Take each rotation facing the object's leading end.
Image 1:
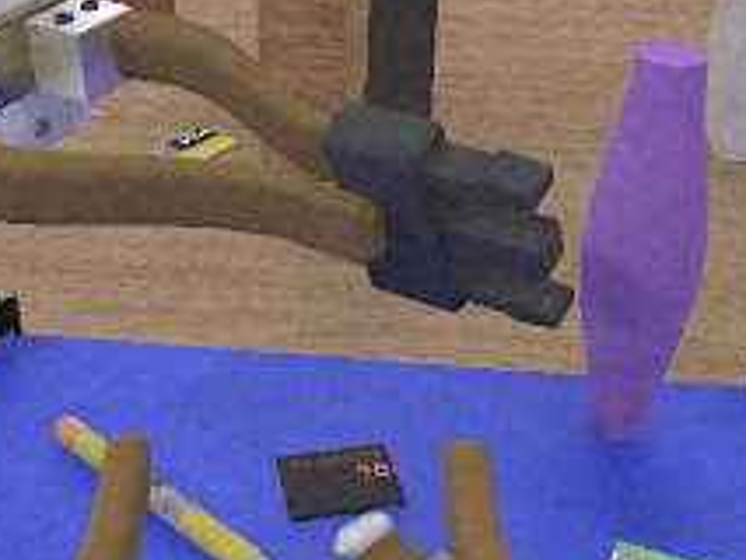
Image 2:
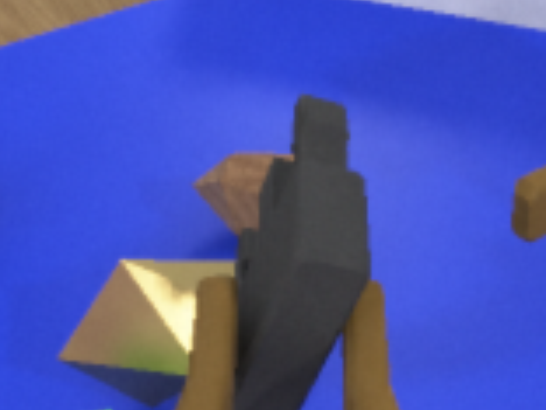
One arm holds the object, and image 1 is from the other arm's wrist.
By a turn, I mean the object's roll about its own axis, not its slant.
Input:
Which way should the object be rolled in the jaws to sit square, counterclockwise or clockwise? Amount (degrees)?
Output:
18 degrees clockwise
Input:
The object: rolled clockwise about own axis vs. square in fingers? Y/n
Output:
no
